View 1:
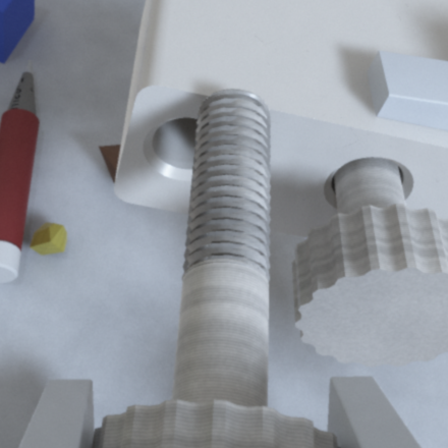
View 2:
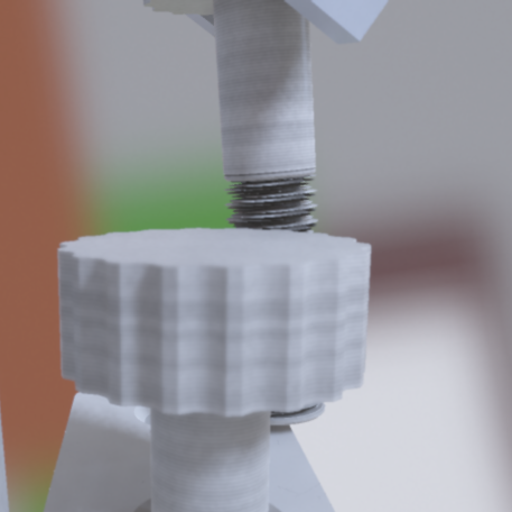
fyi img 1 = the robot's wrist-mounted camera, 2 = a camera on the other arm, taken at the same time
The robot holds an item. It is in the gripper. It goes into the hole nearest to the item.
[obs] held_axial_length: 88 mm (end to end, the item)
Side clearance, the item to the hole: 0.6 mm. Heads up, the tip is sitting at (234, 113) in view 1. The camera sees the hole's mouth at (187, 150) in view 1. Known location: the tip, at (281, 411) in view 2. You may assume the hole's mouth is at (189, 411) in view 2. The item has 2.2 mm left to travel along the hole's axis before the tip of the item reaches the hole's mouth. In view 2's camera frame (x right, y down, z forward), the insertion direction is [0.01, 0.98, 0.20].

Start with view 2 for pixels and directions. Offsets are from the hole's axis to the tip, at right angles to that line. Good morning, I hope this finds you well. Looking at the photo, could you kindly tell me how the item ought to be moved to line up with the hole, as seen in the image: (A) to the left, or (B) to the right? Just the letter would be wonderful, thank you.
A

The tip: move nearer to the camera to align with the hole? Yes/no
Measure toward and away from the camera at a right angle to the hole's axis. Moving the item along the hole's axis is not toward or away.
No

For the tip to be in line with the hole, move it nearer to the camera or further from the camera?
Further
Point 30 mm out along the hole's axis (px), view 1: (180, 253)
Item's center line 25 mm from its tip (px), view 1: (229, 205)
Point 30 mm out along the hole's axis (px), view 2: (189, 254)
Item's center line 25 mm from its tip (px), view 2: (274, 274)
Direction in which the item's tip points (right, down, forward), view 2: [0.09, 0.98, 0.19]
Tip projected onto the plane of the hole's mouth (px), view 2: (281, 422)
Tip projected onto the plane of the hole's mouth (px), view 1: (234, 106)

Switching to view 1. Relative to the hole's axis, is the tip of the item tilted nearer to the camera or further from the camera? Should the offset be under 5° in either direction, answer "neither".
neither

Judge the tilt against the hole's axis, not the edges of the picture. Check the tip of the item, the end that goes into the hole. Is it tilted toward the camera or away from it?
Toward the camera
